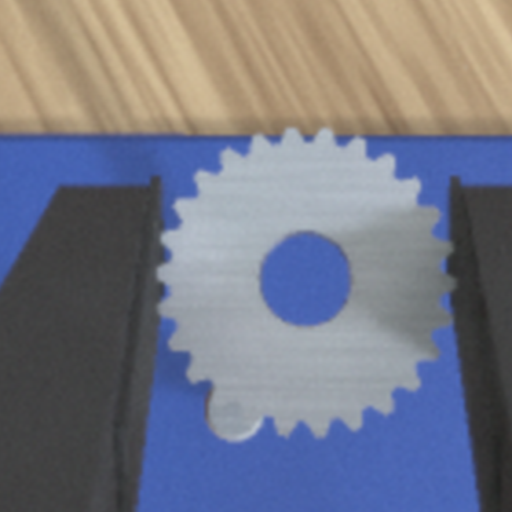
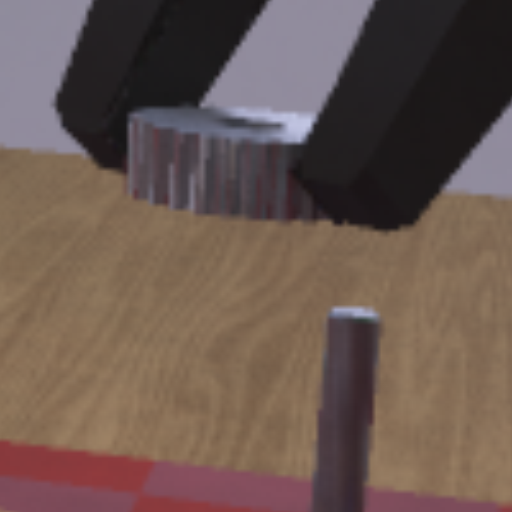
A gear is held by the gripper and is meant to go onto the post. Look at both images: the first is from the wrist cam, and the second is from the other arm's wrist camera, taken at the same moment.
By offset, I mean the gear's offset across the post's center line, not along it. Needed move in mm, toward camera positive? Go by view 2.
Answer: -4.3 mm
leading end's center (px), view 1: (305,280)
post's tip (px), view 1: (234,409)
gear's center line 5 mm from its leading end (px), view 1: (305,279)
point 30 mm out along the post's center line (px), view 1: (215,435)
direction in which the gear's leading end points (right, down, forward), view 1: [0.04, 0.27, 0.96]
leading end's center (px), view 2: (243,199)
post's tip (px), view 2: (354,311)
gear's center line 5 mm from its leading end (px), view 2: (248,148)
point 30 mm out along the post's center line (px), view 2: (381,3)
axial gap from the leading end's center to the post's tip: 10.6 mm
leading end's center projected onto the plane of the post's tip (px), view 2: (235,308)
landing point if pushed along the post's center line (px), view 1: (305,282)
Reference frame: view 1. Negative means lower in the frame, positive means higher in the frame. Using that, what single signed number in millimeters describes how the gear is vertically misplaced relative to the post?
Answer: +10.4 mm
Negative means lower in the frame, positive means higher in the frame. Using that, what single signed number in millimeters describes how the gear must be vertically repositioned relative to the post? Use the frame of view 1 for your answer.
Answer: -10.4 mm
